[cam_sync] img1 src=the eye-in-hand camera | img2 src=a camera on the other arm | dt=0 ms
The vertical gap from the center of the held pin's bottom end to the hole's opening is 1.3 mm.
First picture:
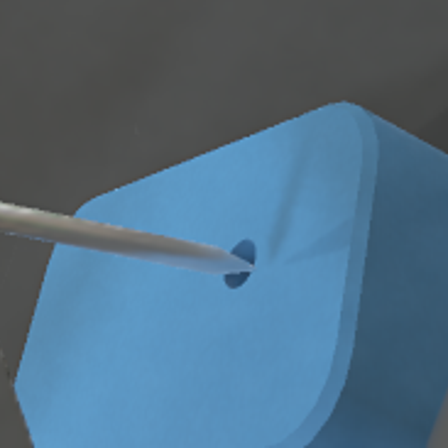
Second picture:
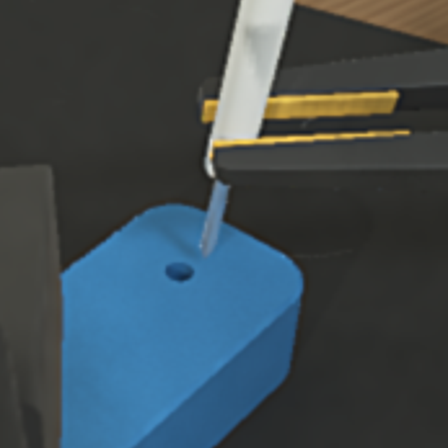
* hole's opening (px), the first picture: (239, 263)
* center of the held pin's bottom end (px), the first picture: (254, 268)
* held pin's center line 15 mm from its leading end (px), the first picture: (100, 237)
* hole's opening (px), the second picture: (179, 271)
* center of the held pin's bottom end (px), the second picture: (204, 258)
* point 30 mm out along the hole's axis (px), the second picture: (192, 134)
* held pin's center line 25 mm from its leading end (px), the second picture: (224, 174)
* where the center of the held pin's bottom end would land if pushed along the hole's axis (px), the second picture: (203, 263)
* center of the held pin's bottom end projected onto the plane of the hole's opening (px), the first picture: (266, 274)

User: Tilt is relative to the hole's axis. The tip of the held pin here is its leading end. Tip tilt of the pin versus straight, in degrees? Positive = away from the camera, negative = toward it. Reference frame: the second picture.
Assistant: +15°

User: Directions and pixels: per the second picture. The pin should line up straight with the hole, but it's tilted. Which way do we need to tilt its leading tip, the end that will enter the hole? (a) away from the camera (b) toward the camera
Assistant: b

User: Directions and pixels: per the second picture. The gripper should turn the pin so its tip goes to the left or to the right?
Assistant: So the tip goes to the right.

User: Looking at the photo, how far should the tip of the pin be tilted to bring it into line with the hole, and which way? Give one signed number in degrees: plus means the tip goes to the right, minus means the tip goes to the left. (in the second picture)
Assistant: 4°

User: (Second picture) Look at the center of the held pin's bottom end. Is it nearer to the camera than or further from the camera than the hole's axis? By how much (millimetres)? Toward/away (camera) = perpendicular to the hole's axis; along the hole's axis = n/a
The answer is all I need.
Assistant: 2.9 mm further

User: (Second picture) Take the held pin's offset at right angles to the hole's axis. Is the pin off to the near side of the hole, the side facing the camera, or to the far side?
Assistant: far
